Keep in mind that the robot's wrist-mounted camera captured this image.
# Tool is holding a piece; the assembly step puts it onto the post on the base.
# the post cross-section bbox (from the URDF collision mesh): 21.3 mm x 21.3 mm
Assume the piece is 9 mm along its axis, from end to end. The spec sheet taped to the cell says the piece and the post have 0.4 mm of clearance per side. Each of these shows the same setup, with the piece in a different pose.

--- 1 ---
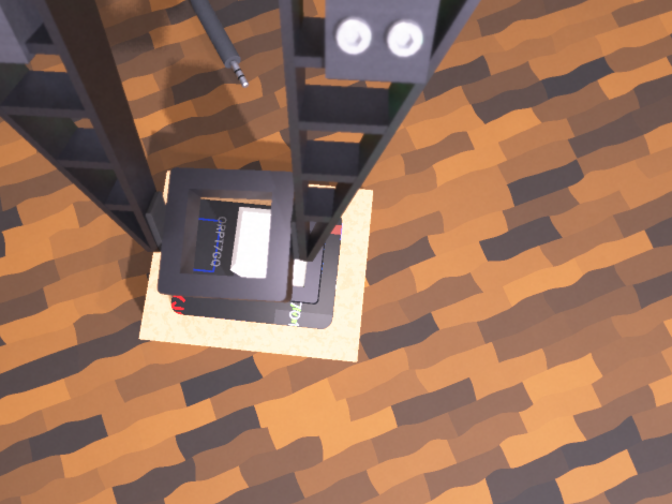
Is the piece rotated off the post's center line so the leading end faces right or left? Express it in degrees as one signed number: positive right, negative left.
4
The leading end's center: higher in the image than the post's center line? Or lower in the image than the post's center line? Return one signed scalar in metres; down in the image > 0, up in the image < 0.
0.005
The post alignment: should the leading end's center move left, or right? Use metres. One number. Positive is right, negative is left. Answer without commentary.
0.004
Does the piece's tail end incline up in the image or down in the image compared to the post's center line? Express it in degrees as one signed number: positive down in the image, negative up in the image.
2
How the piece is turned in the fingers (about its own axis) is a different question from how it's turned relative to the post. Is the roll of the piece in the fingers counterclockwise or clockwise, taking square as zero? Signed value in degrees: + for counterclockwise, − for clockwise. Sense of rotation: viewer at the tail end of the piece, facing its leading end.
0
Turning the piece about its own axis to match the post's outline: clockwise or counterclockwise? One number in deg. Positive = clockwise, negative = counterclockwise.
2
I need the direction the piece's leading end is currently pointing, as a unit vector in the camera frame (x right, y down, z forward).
[0.08, 0.15, 0.99]

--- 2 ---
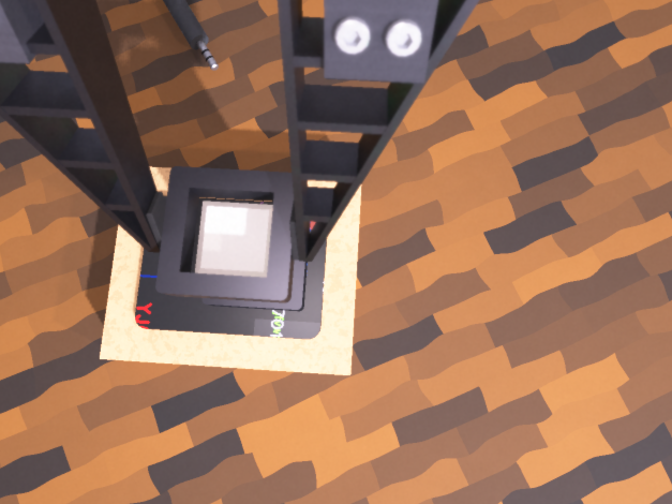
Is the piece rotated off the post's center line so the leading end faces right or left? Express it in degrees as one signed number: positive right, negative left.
0
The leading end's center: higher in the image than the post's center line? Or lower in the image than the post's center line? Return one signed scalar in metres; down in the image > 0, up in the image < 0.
0.000
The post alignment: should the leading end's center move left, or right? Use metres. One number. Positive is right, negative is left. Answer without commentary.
0.000
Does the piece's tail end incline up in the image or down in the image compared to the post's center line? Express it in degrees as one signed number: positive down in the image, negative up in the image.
0
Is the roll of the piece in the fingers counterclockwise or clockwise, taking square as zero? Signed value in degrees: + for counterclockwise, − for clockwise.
0
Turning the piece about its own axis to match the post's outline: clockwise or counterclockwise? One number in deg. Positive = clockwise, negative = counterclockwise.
0
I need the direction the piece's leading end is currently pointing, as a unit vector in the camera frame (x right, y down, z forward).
[0.02, 0.17, 0.98]

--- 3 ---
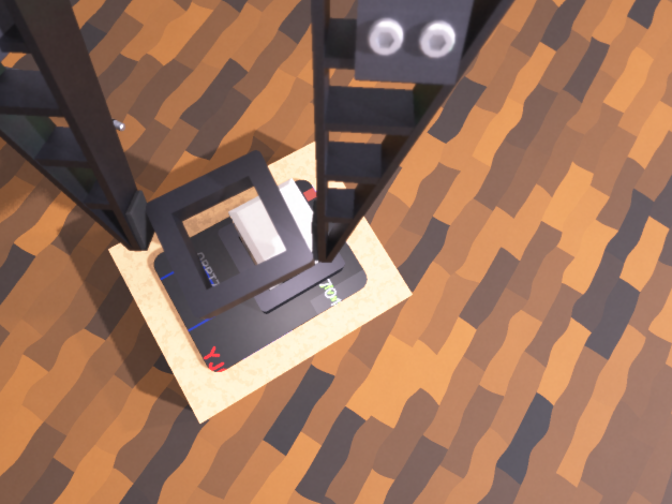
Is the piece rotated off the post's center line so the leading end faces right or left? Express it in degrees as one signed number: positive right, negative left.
6
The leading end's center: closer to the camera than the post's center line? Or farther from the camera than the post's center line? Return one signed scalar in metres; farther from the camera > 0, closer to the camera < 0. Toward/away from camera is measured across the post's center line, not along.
-0.002
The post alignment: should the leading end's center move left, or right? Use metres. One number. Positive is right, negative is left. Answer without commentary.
0.012
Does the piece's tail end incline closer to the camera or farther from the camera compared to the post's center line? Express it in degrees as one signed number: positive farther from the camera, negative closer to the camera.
-1
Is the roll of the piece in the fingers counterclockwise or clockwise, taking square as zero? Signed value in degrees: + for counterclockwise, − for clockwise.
31
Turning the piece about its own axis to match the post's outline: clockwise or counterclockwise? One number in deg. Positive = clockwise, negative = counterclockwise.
-4
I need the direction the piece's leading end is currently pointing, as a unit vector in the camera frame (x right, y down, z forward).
[0.02, 0.17, 0.98]

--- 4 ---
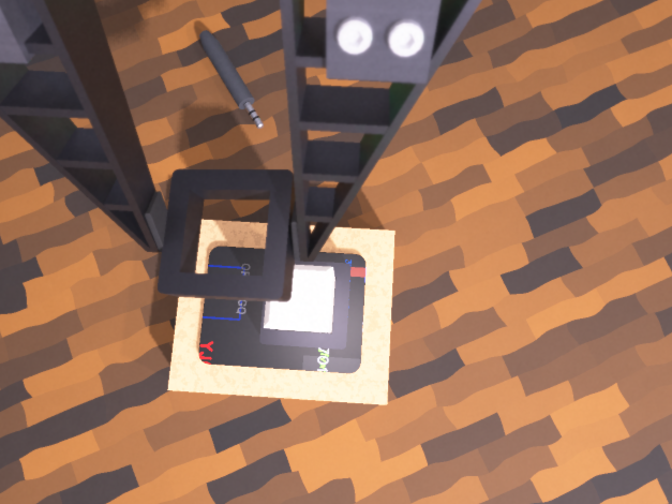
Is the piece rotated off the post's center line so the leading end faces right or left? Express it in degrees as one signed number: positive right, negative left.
9
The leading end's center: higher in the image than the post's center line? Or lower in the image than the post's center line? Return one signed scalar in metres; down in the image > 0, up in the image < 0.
-0.013
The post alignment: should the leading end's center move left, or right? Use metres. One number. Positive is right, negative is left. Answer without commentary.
0.014
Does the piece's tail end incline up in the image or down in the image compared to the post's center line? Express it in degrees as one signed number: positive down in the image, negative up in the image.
-1
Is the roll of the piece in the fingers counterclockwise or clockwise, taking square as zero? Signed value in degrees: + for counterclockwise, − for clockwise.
0
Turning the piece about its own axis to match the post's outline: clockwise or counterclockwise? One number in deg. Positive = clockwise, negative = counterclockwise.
0
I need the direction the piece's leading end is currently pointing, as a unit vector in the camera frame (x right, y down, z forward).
[0.17, 0.19, 0.97]

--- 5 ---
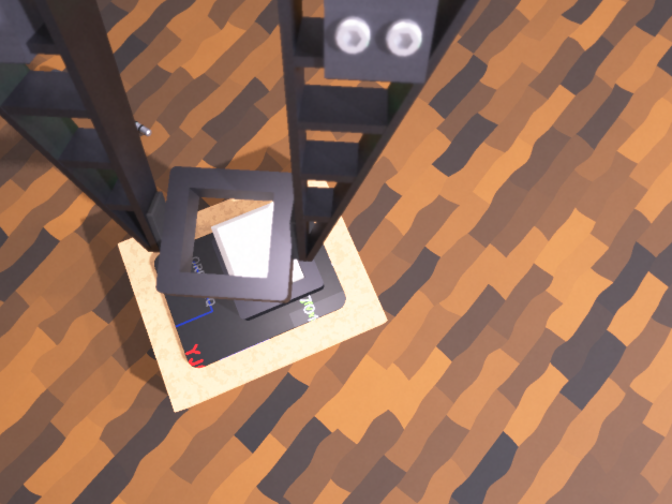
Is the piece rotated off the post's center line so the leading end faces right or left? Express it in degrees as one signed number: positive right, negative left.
1
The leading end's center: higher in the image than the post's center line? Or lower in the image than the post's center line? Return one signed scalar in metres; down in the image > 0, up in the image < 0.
0.004
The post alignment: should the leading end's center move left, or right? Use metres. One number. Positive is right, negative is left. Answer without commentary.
0.001
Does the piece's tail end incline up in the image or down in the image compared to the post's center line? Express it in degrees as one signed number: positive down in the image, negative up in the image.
2
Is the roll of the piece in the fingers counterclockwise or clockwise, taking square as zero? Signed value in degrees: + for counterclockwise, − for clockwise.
0
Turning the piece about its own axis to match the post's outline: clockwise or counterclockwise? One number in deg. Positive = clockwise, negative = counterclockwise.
-27
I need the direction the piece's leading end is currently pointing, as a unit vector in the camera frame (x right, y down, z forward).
[0.02, 0.17, 0.98]

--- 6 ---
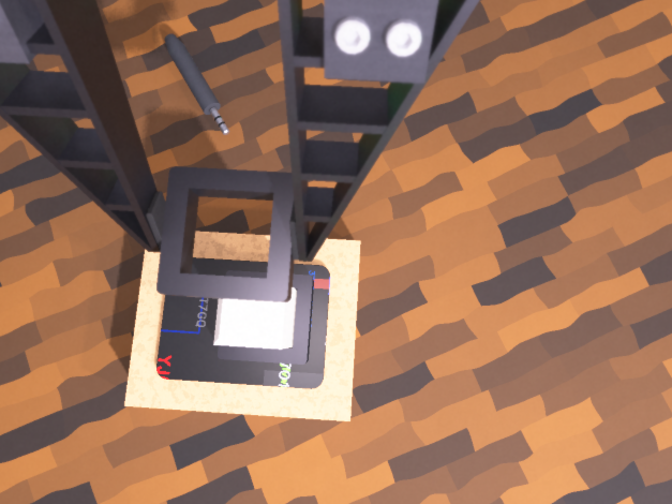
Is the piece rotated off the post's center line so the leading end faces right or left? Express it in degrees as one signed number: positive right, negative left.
0
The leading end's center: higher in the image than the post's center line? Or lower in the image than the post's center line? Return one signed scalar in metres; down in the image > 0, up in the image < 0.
-0.019
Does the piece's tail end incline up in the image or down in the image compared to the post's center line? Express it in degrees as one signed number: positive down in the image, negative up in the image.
2
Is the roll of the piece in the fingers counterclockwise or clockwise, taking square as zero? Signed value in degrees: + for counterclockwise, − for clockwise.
0
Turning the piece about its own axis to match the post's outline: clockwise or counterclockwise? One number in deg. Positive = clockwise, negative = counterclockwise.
0
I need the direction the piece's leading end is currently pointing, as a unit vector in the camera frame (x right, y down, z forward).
[0.02, 0.14, 0.99]

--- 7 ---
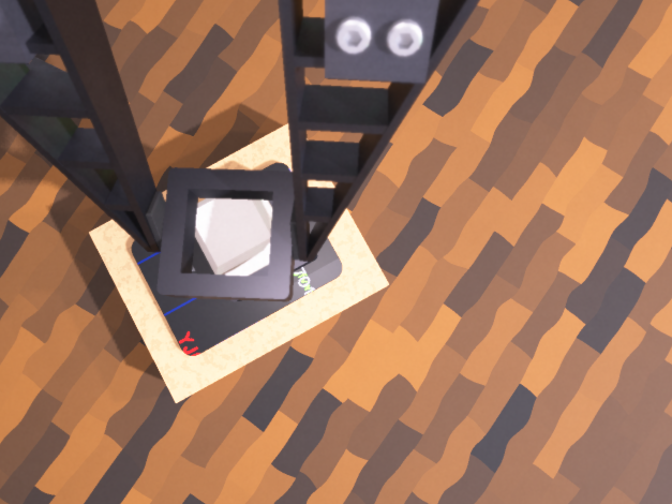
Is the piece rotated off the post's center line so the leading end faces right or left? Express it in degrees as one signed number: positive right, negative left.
0
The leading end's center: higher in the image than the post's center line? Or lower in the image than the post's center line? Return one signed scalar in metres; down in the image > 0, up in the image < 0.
0.004
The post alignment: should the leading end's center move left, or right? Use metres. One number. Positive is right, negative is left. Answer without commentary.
-0.002
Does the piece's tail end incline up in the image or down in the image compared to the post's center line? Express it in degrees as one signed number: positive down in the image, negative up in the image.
-5
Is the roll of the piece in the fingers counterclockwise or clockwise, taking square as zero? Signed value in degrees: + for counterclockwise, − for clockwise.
1
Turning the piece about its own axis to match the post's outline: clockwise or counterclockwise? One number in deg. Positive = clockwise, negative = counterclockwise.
-31
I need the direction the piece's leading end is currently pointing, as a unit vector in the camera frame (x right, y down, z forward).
[0.02, 0.17, 0.98]
